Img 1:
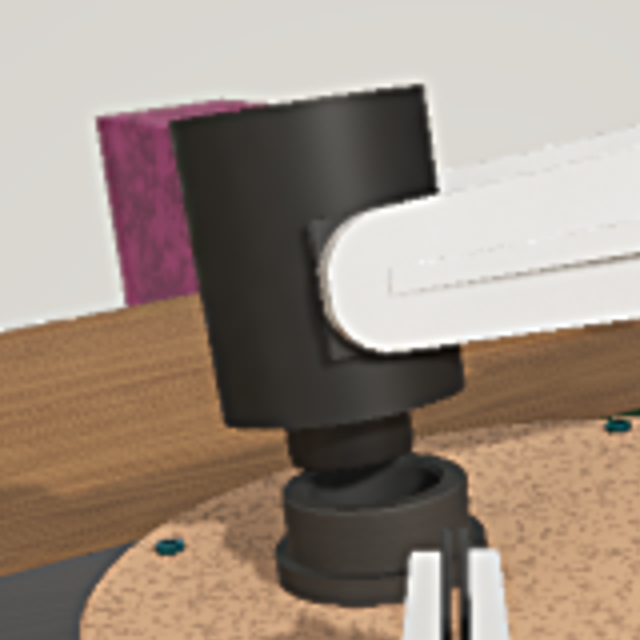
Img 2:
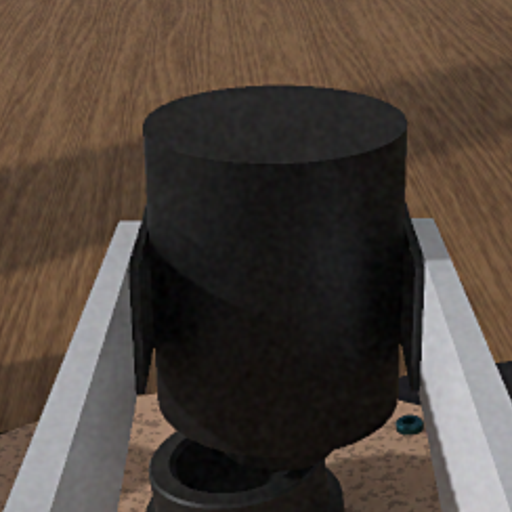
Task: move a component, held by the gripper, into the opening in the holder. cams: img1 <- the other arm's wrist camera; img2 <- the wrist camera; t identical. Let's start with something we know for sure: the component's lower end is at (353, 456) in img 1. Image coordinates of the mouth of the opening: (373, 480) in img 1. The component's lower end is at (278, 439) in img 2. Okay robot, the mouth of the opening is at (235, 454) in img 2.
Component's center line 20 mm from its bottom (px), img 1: (330, 315)
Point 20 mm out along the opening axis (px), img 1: (358, 338)
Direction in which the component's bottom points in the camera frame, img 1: [0.14, 0.95, 0.29]
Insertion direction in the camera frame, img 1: [0.09, 0.92, 0.38]
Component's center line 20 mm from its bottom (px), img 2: (277, 315)
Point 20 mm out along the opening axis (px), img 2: (216, 333)
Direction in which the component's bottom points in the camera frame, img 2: [0.01, 0.92, 0.40]
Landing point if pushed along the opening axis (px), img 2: (279, 450)
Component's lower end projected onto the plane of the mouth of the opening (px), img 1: (354, 469)

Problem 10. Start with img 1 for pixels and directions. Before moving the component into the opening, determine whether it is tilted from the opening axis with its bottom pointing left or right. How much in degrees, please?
3 degrees right

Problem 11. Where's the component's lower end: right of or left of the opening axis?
Left

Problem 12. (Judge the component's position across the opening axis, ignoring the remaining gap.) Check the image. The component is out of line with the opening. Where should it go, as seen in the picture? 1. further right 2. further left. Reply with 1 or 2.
1

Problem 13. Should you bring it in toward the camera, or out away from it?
In toward the camera

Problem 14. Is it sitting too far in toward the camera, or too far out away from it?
Too far out away from it

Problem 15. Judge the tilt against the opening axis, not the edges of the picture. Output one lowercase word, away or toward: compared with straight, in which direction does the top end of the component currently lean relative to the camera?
away

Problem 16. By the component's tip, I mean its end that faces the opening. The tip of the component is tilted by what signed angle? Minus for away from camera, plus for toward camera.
+6°

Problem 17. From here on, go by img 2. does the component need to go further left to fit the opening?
yes

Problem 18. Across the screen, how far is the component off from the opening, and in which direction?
7 mm to the right
